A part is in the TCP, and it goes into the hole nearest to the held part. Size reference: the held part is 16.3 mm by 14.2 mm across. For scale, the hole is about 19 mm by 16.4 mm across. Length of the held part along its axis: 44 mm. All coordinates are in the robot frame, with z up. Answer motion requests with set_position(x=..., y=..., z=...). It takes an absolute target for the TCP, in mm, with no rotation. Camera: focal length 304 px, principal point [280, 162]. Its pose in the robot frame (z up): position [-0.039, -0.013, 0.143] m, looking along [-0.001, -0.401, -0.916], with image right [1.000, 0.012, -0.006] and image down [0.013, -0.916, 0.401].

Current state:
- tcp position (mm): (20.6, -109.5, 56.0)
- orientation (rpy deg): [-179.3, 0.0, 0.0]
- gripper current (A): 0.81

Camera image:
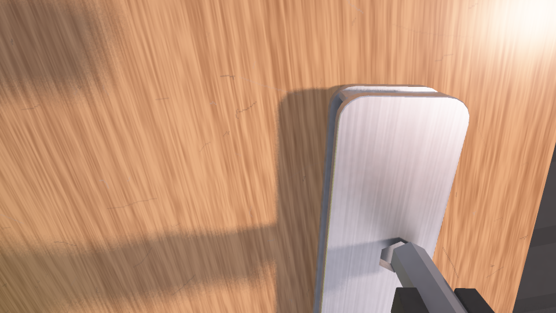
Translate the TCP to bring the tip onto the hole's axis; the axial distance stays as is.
set_position(x=18.2, y=-114.0, z=56.0)
